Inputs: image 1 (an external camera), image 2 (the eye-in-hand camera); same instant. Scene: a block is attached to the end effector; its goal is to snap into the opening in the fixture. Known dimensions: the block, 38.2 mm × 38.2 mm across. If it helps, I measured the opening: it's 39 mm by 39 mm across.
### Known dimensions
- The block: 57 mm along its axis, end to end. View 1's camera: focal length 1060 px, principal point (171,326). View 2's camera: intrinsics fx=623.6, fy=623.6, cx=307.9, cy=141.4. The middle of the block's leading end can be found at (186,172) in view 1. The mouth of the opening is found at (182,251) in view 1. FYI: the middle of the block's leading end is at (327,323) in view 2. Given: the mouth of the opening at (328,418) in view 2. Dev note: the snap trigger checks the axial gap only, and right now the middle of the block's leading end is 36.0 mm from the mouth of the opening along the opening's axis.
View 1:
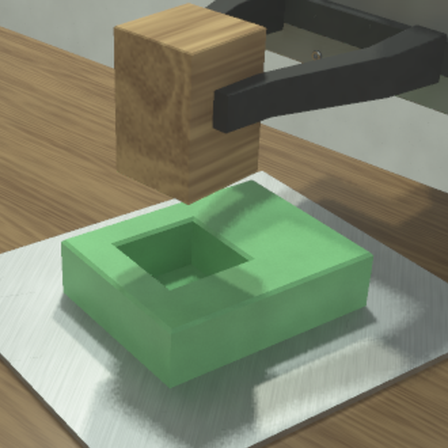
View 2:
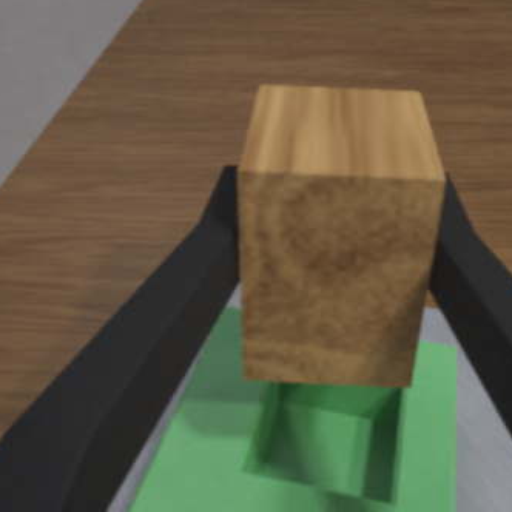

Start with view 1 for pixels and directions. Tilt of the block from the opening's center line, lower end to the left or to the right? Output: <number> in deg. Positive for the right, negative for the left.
1

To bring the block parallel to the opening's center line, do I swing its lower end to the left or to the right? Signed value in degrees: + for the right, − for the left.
-1

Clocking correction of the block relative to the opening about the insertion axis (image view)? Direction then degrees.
CW 10 deg

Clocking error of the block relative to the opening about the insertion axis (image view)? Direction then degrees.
CCW 10 deg

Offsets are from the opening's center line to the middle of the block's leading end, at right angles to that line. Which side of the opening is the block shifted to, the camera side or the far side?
The camera side, 1.6 mm.

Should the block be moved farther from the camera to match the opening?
Yes
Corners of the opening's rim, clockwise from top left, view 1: (115,244), (192,218), (250,258), (170,287)
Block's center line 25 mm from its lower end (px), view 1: (188,111)
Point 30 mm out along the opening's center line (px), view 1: (184,184)
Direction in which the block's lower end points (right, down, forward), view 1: [-0.01, 0.82, 0.57]
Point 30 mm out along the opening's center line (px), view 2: (333,342)
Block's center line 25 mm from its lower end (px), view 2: (332,245)
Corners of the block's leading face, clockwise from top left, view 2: (261,271), (394,277), (408,387), (245,379)
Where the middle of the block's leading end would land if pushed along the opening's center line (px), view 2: (322,416)
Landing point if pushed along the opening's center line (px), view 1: (184,253)
